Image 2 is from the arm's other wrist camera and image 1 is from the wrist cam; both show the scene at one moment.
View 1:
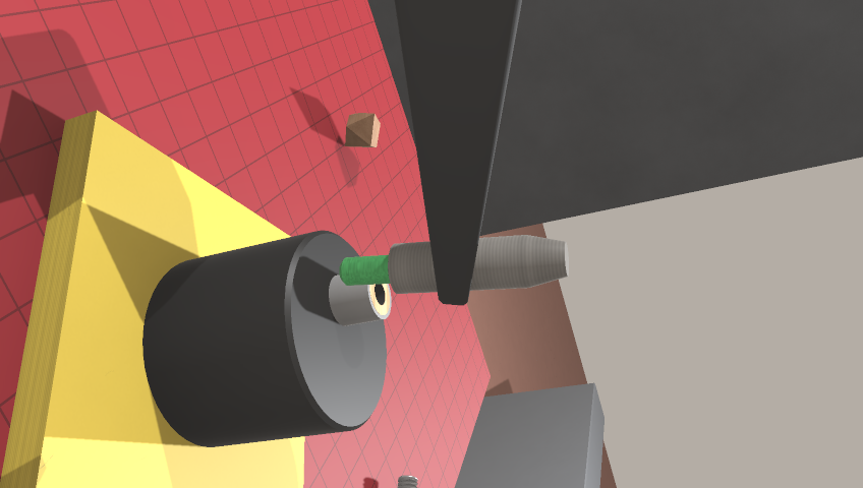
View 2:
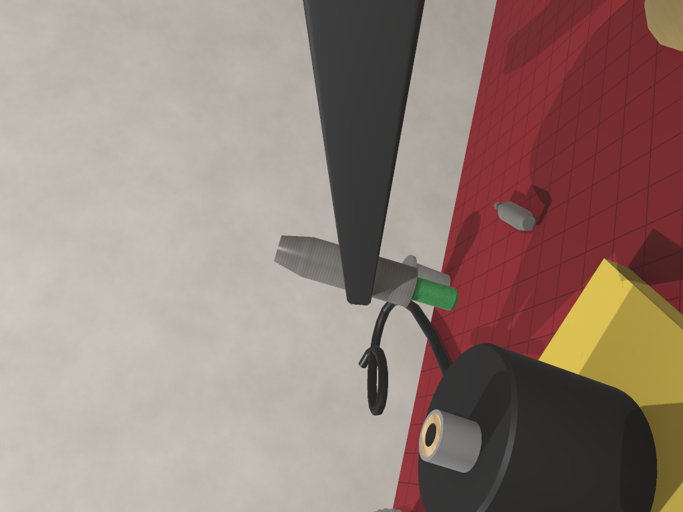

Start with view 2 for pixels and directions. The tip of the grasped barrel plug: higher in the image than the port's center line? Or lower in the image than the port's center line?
higher

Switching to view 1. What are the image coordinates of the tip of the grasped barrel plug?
(343, 271)

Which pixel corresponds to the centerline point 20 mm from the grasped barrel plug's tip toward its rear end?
(442, 266)

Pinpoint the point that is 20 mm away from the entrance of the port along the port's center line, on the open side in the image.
(457, 278)

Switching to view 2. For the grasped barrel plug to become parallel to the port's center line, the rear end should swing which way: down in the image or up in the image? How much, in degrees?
3° up

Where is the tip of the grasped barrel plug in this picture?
(455, 300)

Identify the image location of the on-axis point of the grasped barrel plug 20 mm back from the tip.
(374, 276)

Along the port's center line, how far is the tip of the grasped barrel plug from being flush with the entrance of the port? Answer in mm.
8 mm

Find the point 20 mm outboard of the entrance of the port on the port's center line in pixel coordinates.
(356, 411)

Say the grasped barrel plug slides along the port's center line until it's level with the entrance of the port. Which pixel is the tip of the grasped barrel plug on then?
(486, 311)

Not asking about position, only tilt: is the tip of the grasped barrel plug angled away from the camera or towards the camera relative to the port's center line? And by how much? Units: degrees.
8° towards

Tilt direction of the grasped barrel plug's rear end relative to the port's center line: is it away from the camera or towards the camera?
away

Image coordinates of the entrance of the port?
(430, 434)

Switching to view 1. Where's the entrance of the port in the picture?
(379, 293)

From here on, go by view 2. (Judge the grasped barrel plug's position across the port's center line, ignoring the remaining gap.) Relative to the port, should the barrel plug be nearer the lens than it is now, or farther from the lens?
Farther

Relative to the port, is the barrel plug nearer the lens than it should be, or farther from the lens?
Nearer

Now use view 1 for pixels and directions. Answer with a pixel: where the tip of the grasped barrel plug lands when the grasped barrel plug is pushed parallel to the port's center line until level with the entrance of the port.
(306, 279)

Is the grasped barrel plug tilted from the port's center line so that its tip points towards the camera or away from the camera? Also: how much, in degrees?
4° towards

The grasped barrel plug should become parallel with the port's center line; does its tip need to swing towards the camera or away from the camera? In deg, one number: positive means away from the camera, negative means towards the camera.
+4

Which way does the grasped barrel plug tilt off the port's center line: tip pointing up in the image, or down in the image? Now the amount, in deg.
7° up

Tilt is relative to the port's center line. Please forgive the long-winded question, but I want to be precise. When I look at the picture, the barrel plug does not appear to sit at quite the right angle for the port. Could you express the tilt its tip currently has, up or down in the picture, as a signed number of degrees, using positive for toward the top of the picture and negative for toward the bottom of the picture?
+7°
